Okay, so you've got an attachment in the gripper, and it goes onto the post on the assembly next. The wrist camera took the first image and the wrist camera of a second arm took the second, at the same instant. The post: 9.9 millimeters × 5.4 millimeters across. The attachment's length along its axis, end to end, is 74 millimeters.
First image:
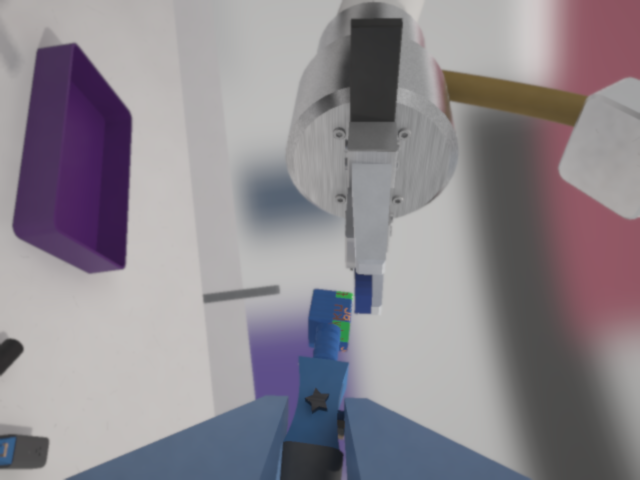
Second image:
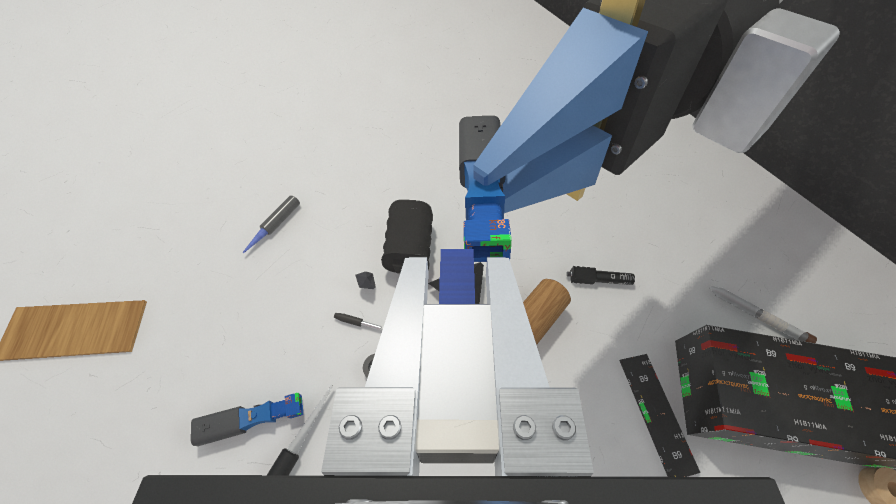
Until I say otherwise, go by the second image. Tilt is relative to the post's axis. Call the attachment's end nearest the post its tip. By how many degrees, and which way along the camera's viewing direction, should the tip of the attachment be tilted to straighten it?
3° away from the camera
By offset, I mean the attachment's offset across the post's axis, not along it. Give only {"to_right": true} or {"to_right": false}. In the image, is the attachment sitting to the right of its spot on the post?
{"to_right": true}
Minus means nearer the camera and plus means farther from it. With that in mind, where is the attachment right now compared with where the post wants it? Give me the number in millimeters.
+9.3 mm
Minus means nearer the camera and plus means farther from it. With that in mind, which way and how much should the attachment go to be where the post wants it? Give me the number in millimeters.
-9.3 mm
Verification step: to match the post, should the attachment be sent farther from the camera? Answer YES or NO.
NO
